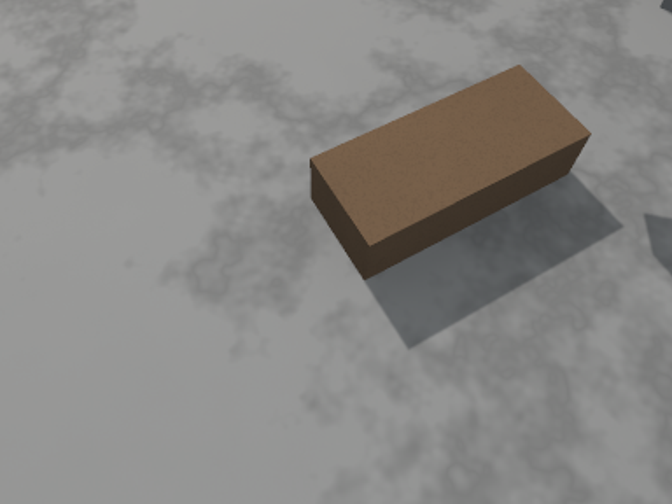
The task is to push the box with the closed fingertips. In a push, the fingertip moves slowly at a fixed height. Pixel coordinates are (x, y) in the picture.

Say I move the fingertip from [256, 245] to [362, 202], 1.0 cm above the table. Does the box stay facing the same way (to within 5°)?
Yes.
